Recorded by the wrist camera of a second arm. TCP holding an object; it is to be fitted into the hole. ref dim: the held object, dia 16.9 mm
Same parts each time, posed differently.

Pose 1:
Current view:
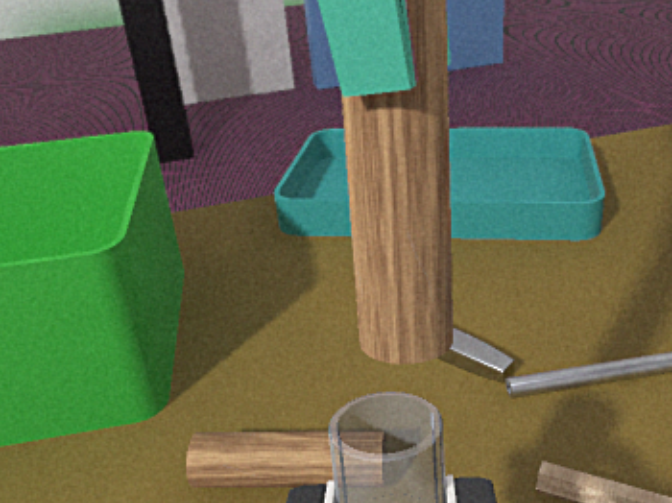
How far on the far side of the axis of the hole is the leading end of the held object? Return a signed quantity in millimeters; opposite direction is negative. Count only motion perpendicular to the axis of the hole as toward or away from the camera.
+4
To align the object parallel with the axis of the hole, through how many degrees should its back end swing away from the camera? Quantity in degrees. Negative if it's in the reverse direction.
0
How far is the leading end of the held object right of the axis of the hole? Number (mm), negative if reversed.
+5
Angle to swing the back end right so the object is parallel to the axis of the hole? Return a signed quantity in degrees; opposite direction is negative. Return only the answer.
-1
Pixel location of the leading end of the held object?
(406, 339)

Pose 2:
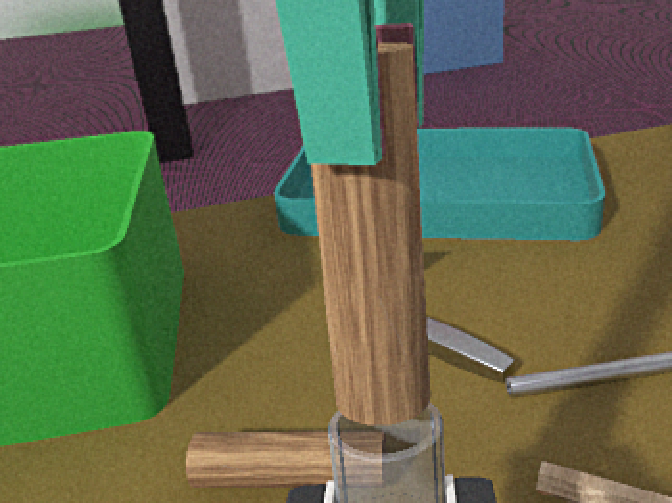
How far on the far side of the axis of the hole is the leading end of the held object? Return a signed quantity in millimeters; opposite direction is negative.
0
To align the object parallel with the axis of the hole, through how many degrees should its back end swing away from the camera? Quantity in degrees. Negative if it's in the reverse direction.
0
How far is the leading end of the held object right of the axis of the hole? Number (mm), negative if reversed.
0
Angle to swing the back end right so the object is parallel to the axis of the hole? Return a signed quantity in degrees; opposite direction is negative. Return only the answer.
0
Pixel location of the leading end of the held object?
(383, 397)

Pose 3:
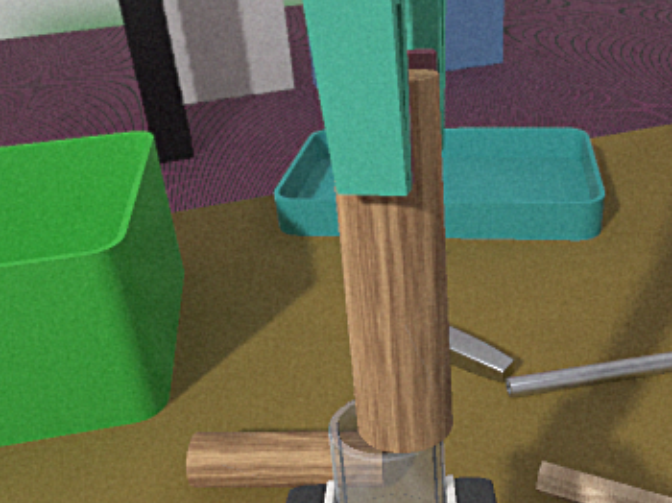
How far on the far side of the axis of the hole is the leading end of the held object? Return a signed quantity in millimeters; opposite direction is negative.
-2
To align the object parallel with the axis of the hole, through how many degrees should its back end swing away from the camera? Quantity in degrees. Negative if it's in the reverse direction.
0
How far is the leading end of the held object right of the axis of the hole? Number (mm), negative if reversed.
+4
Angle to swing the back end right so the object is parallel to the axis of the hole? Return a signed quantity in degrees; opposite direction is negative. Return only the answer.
0
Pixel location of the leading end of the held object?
(405, 422)

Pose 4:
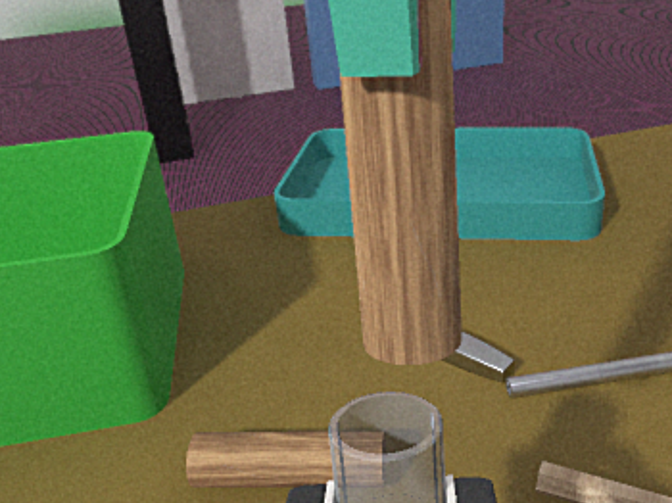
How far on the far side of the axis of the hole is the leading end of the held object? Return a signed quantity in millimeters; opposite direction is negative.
-1
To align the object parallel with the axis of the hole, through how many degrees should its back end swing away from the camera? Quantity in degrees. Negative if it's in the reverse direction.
0
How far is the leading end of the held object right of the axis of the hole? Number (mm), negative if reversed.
+6
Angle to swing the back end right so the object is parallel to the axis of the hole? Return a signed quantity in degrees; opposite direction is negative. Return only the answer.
0
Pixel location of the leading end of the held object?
(412, 339)

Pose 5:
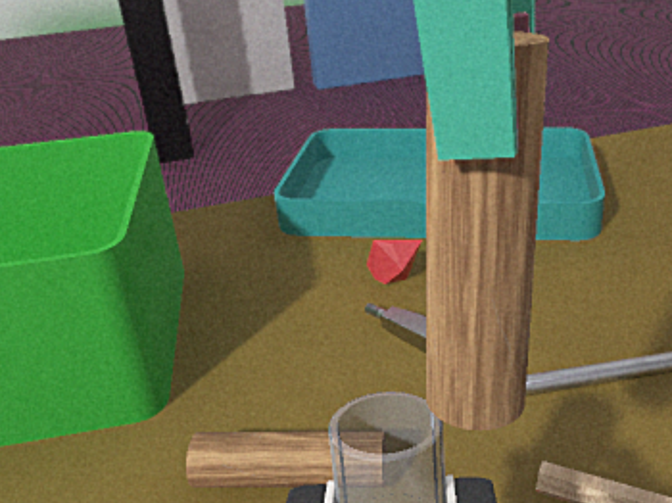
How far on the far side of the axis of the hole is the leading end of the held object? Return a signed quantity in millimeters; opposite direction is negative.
-3
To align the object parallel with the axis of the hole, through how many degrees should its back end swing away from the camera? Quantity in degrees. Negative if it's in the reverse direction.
+3
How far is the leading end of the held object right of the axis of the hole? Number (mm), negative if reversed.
+16
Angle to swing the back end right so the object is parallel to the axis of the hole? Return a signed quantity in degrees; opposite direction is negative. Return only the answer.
-3
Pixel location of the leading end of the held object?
(475, 398)
